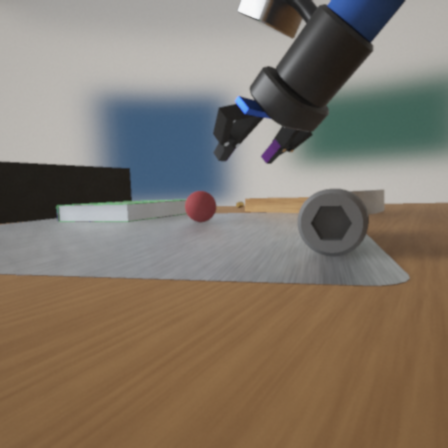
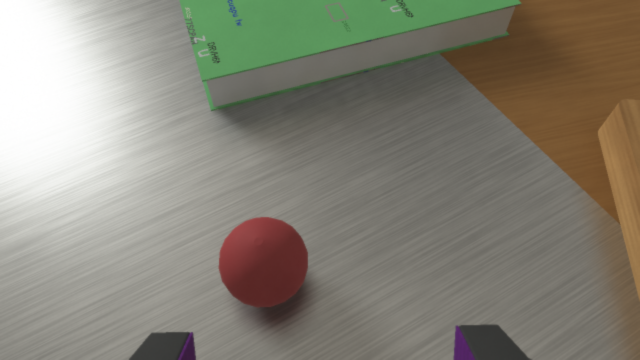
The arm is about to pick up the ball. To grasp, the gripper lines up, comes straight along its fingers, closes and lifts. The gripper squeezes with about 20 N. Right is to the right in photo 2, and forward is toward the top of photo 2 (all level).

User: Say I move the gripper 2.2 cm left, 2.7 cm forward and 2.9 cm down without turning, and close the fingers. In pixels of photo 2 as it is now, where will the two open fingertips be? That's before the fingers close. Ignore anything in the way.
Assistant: (160, 290) and (352, 286)

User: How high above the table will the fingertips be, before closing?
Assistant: 3.6 cm

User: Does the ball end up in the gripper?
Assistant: No.
